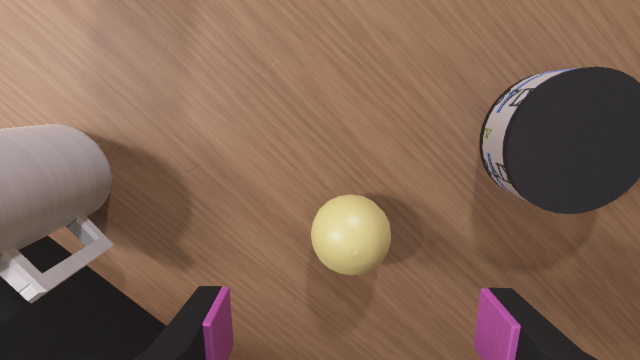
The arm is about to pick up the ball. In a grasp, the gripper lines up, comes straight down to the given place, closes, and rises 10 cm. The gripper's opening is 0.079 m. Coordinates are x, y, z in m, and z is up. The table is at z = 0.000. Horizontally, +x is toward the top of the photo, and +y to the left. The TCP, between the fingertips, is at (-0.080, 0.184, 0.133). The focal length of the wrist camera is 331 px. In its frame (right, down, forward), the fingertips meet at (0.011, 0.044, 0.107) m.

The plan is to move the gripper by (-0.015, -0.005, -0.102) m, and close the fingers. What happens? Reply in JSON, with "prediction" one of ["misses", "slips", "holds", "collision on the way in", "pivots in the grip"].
{"prediction": "holds"}

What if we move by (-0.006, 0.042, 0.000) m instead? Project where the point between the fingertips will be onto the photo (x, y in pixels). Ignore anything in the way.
(226, 330)

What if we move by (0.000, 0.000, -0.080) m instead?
(341, 224)

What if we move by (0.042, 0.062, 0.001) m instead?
(146, 191)
